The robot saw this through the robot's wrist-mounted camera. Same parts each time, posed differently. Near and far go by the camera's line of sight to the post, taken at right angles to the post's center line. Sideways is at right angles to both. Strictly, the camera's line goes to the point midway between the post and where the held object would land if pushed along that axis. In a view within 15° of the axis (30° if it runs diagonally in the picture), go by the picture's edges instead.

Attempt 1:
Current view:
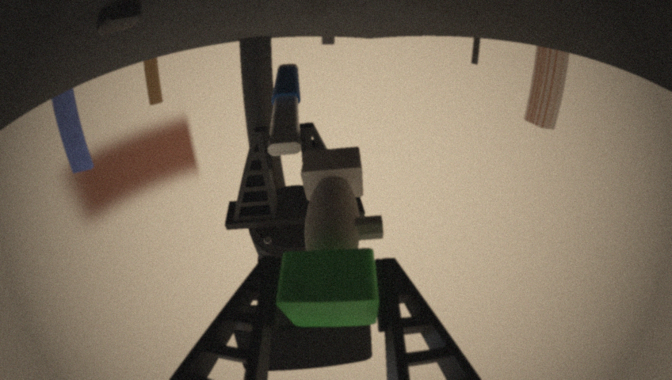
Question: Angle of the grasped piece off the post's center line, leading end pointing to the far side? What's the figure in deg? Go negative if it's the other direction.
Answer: 1
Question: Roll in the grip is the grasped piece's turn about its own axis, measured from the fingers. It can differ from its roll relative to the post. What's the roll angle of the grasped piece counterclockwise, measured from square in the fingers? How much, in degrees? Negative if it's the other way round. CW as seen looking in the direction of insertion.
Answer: 8
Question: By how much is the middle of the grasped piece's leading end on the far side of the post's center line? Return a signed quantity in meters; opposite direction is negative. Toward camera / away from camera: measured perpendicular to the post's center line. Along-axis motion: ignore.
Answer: 0.0102
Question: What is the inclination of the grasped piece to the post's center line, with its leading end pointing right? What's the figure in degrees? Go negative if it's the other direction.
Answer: 9
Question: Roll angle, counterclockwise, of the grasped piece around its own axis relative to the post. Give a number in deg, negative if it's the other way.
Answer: 8
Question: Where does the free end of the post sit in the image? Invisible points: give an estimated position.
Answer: [284, 149]
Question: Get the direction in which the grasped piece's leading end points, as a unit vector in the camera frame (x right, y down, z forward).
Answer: [0.00, -0.68, 0.73]

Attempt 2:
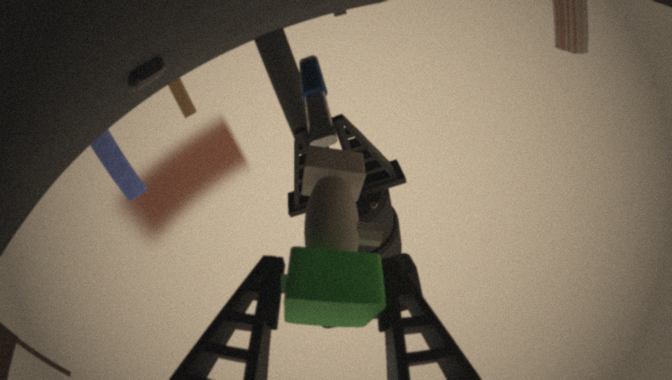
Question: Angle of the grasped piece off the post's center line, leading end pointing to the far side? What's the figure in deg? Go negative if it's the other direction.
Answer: 7
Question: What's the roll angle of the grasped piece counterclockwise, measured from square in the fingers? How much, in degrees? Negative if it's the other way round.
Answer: -8
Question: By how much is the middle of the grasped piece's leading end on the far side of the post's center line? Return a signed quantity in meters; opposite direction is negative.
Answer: -0.0024
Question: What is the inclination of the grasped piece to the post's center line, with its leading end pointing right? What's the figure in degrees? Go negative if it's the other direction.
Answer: 8
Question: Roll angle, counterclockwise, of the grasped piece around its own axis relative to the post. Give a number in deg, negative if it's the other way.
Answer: -26
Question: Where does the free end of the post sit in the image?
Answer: [323, 142]
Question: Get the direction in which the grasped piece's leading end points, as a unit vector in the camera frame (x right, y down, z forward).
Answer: [0.00, -0.68, 0.73]

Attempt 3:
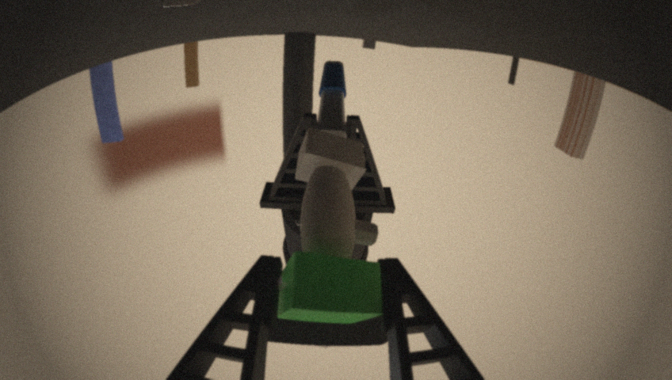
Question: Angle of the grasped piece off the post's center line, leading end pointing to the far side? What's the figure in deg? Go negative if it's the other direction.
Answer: -9
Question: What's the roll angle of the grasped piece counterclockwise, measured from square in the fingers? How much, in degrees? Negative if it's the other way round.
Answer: -20
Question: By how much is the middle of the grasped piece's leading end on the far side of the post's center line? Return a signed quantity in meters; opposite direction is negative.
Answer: -0.0001
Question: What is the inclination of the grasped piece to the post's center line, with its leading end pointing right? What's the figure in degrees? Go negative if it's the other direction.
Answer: 0
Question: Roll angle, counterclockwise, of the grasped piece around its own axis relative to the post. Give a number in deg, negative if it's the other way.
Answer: -18
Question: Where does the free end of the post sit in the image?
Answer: [330, 136]
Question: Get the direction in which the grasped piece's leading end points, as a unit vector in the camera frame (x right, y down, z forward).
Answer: [0.00, -0.79, 0.61]

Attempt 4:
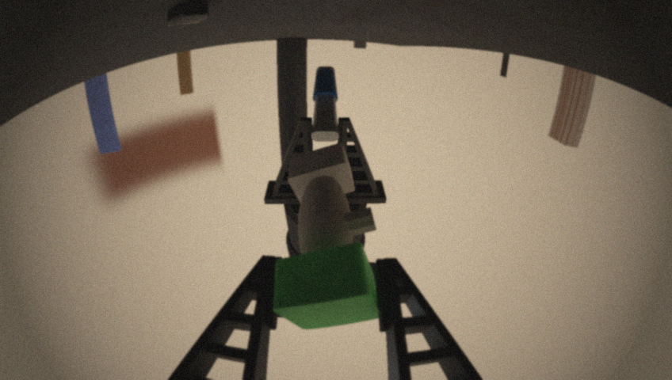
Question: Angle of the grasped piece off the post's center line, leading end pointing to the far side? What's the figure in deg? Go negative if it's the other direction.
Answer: 0
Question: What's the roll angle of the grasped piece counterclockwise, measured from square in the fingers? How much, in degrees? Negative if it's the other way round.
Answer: 18
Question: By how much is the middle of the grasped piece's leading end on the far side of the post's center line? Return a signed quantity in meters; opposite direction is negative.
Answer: -0.0004
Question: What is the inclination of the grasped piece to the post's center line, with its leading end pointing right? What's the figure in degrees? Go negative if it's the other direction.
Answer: -3
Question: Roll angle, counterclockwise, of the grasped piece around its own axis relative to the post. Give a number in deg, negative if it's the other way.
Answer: 18
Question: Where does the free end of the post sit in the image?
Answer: [325, 136]
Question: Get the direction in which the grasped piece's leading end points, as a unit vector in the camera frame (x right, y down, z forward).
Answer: [-0.08, -0.68, 0.73]

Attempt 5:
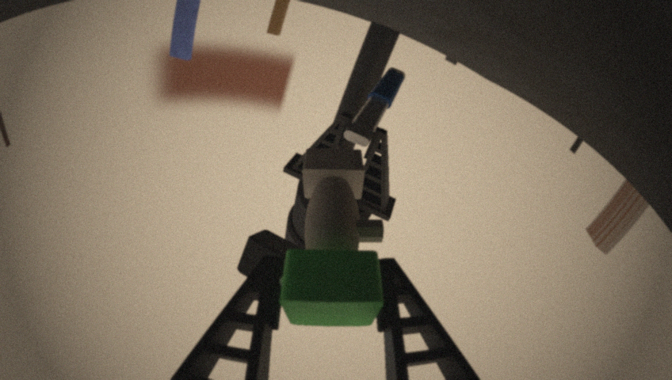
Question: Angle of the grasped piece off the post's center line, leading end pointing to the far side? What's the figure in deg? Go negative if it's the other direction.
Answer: 11
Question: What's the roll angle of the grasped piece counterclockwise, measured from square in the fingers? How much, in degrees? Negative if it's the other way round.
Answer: 0
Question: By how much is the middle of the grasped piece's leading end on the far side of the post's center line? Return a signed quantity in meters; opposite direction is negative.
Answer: -0.0028
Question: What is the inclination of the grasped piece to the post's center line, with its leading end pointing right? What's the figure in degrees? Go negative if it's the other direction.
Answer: -19
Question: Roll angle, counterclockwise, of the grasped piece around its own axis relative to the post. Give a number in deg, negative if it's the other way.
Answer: 13
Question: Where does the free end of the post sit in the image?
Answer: [356, 138]
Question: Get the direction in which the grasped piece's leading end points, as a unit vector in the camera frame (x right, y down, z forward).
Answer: [0.00, -0.68, 0.73]

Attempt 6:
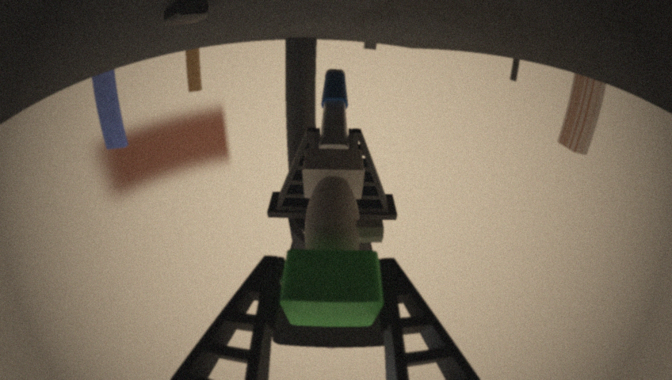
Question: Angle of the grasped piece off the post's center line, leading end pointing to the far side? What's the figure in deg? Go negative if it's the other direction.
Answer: 0
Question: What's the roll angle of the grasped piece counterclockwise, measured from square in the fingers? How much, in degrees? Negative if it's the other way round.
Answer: 0
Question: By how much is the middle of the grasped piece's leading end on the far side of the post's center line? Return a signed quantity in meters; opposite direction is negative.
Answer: 0.0000
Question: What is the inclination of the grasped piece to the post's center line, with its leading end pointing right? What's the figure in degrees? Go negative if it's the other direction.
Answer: 0
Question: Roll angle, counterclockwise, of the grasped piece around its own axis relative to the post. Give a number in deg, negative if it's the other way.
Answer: 0
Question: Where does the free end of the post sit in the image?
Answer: [333, 149]
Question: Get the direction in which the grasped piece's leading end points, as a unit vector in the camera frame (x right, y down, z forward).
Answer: [0.00, -0.68, 0.73]

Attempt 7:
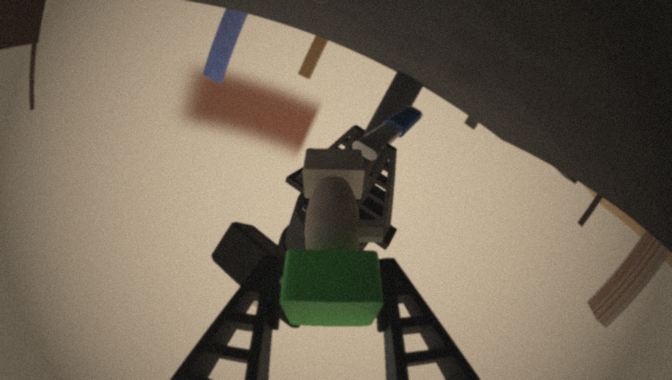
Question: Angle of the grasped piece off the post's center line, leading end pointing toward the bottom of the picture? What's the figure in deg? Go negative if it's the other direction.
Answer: -14
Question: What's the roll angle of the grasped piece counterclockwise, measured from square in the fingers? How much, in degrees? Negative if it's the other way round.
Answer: 0
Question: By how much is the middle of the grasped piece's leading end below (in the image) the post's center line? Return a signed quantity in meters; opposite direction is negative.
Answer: -0.0015
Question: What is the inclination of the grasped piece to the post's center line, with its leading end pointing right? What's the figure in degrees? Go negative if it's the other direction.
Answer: -28
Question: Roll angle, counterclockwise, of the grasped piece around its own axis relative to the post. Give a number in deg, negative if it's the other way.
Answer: 17
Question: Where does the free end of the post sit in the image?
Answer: [364, 150]
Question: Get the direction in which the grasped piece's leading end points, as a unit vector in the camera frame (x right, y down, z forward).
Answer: [0.00, -0.68, 0.73]

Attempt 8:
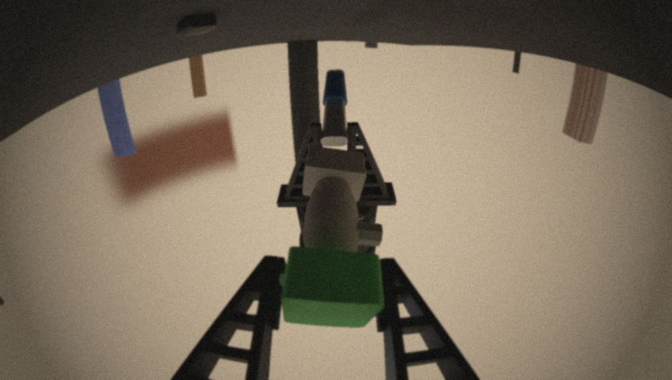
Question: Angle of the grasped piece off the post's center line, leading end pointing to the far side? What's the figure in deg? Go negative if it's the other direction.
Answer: 0
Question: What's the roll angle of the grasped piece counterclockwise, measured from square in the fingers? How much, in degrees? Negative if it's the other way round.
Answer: -7
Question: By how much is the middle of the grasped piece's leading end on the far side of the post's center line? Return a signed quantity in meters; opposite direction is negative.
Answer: -0.0049
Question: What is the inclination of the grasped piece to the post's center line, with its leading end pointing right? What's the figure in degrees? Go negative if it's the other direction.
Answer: 1
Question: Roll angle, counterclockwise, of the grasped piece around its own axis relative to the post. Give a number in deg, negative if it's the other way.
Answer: -10
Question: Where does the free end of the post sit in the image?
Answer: [334, 141]
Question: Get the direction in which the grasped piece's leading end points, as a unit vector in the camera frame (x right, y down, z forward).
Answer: [0.02, -0.68, 0.73]
